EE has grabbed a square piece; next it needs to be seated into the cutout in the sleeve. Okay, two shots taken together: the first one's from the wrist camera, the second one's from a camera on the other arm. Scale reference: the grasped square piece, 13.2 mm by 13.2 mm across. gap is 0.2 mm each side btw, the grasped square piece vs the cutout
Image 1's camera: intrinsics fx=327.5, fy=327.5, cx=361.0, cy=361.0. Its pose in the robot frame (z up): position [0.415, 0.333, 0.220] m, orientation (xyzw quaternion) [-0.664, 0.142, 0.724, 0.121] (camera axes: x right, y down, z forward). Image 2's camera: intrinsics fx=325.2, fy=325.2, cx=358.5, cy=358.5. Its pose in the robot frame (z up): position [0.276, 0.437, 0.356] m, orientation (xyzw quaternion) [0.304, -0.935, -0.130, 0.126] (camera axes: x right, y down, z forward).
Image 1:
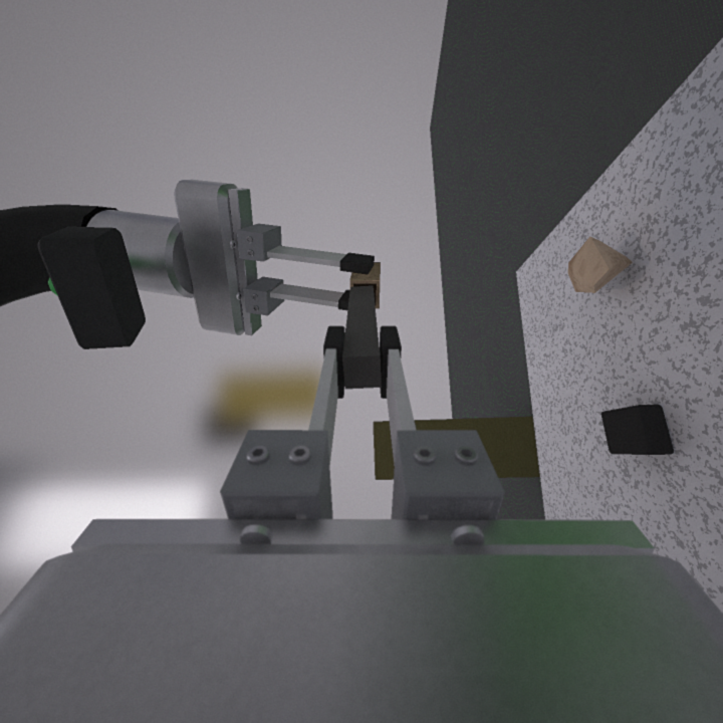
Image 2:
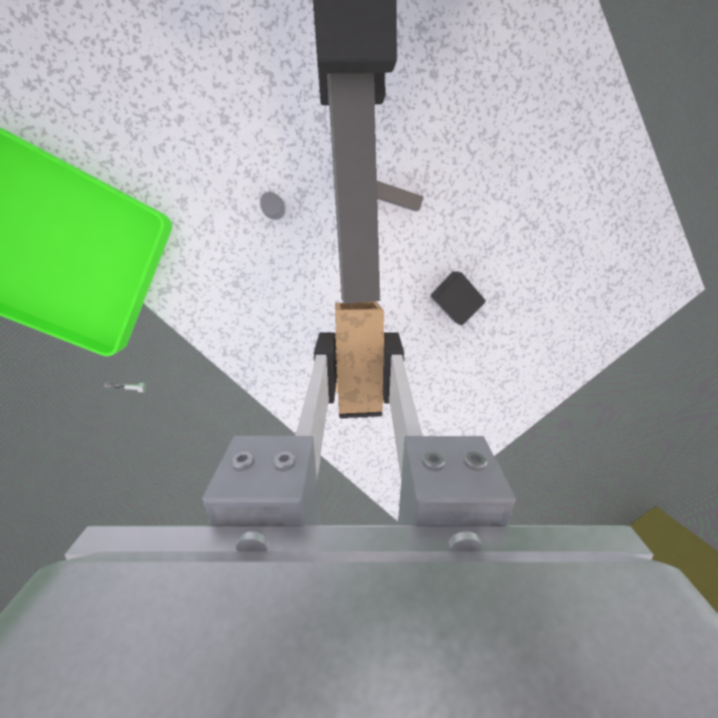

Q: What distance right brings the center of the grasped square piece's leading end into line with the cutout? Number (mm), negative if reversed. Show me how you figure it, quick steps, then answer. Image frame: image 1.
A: Tip at (362, 297), cutout at (364, 294)
Gap along the axis ≈ 2.3 mm
Pushed straight in, it lands at (362, 296)
Its miss has a component of 2.0 px left
Scale that way ≈ 1.67 px/mm
Offset = 2.0 / 1.67 = 1.2 mm
Answer: 1.2
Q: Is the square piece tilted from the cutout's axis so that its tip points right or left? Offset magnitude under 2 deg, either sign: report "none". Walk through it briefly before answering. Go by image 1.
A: Tip at (362, 297)
50 mm back along its center line: (362, 330)
If it were straight, that would be at (356, 333)
The difference has a component of 5.3 px right
At about 2.17 px/mm, that's 5.3 / 2.17 = 2.4 mm
Its back end leans asin(2.4 / 50) = 3° that way, so its tip points left
Answer: left
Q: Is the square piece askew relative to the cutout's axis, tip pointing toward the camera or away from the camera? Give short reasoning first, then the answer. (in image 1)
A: Tip at (362, 297)
50 mm back along its center line: (362, 330)
If it were straight, that would be at (356, 333)
The difference has a component of 4.0 px toward the camera
At about 1.97 px/mm, that's 4.0 / 1.97 = 2.0 mm
Its back end leans asin(2.0 / 50) = 2° that way, so its tip points away from the camera
Answer: away
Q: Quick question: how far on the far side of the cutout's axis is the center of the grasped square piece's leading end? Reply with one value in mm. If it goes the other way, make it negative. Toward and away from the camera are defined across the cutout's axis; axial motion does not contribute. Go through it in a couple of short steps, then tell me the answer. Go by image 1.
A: Image 1: tip at (362, 297), cutout at (364, 294)
Image 2: tip at (360, 300), cutout at (357, 305)
Let g be the gap along the axis, d the offset away from image 1's camera, and s the offset to the right in image 1
s ≈ -1.2 mm
In image 1 it looks 1.6 mm out along the axis: 0.33 g + 0.94 d + 0.01 s = 1.6
In image 2 it looks 2.0 mm out along the axis: 0.98 g - 0.01 d + 0.18 s = 2.0
Solving: g = 2.3 mm, d = 0.9 mm
Answer: 0.9
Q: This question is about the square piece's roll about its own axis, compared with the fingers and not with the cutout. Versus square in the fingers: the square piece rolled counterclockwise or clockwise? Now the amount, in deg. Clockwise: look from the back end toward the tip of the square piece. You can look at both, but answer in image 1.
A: 3 deg counterclockwise
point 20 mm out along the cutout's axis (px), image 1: (363, 307)
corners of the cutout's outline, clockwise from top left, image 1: (353, 283), (376, 283), (375, 305), (353, 305)
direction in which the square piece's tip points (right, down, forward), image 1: [0.00, -0.48, 0.88]
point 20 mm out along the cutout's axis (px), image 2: (357, 251)
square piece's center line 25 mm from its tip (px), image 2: (356, 229)
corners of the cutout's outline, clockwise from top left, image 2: (339, 303), (373, 302), (377, 308), (340, 309)
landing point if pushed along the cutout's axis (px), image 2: (360, 306)
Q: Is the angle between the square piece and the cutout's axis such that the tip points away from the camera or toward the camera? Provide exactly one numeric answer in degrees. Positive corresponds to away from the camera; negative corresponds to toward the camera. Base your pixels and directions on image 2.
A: -3
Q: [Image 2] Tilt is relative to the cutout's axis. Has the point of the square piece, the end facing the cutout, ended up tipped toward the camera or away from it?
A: Toward the camera
